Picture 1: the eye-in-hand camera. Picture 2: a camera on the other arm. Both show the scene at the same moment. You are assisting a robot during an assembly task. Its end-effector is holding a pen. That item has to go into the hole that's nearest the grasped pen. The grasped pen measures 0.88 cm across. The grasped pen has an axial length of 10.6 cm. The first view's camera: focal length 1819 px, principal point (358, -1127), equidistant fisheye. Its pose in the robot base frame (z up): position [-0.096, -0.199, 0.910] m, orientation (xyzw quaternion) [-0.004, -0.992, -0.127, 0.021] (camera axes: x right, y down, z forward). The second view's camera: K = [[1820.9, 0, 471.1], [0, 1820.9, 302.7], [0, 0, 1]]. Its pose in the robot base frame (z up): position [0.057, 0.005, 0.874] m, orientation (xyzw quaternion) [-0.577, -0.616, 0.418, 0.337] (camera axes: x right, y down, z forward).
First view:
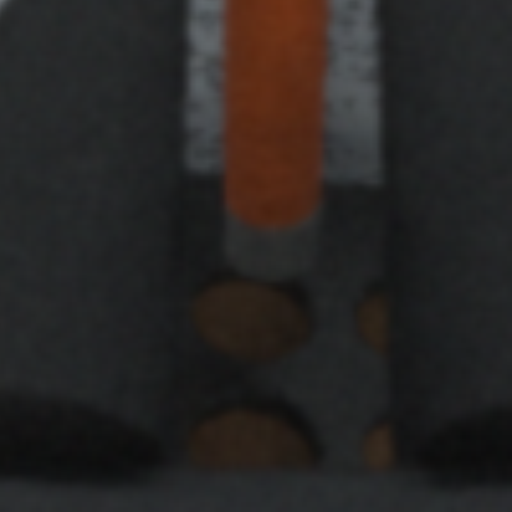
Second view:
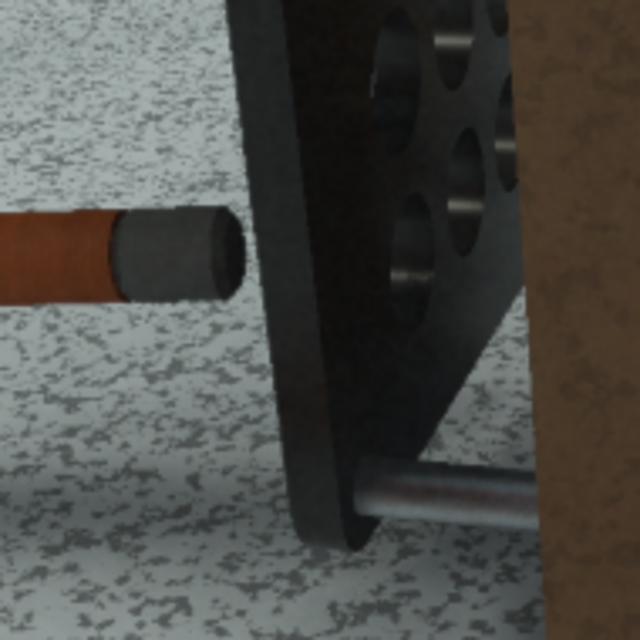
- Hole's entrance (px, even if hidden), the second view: (364, 260)

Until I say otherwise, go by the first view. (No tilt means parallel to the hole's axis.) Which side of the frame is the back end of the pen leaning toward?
Left

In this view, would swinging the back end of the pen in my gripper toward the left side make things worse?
Yes
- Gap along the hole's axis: 12.4 mm
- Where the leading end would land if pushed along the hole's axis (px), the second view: (364, 259)
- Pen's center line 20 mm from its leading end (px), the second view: (29, 258)
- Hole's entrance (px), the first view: (253, 309)
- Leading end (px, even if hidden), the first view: (271, 250)
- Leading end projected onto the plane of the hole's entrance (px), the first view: (253, 309)
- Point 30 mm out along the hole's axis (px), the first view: (298, 155)
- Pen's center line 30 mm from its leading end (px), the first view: (275, 69)
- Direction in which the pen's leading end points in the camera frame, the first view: [-0.04, 0.97, 0.22]
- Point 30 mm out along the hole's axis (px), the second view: (63, 243)
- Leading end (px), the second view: (235, 252)

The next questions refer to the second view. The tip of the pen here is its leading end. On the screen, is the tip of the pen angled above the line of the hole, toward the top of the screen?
Yes

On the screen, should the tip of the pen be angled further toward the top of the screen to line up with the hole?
No
